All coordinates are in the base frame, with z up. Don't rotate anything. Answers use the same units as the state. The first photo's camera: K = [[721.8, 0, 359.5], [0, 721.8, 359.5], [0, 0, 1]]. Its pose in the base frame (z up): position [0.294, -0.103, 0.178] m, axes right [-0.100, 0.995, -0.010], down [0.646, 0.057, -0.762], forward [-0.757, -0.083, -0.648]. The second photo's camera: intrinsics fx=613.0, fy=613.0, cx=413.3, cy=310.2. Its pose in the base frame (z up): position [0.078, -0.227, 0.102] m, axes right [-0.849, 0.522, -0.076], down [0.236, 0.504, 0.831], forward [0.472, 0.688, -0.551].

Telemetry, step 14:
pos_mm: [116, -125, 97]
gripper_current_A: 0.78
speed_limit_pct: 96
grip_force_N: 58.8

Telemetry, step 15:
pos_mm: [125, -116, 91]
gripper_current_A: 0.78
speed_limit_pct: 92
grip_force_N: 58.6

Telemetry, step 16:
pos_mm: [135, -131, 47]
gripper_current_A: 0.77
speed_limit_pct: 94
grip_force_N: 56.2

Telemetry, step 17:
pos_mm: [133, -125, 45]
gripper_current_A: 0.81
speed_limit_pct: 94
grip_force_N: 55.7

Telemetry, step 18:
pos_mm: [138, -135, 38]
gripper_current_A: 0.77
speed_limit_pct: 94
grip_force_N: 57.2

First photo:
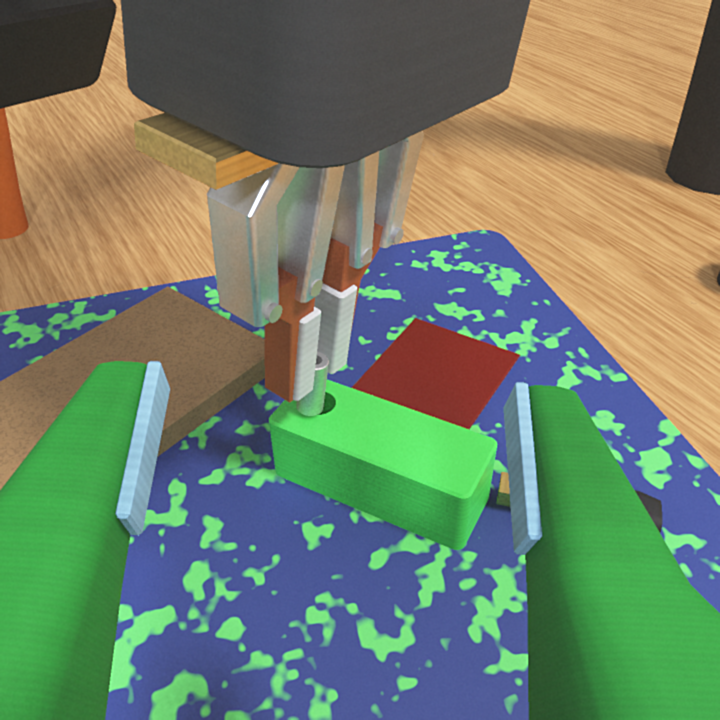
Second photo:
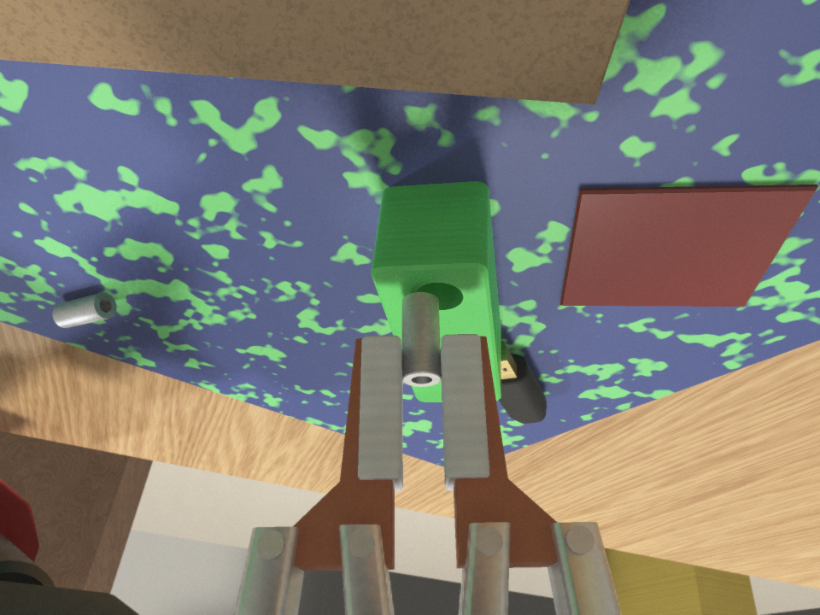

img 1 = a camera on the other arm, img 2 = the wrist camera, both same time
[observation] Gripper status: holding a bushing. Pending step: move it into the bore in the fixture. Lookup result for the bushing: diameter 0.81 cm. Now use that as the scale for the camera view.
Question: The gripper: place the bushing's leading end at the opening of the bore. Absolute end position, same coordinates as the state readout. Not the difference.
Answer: [135, -133, 36]

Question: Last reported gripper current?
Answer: 0.77 A
